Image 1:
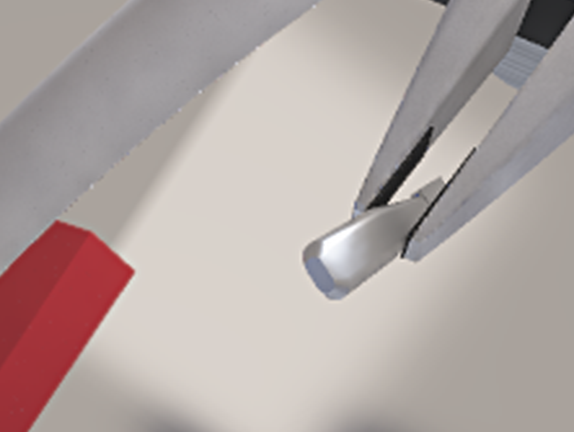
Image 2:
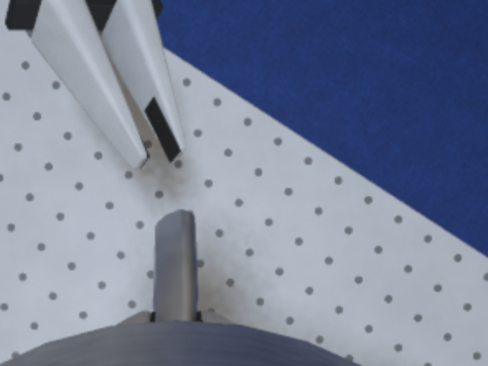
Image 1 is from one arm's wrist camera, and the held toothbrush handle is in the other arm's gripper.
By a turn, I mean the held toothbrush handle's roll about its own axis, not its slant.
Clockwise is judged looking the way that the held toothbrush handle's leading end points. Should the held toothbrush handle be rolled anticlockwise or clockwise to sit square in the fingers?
Clockwise
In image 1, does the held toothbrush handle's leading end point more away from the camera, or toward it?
Toward
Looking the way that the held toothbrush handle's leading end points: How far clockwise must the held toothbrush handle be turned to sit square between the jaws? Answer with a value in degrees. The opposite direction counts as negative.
29
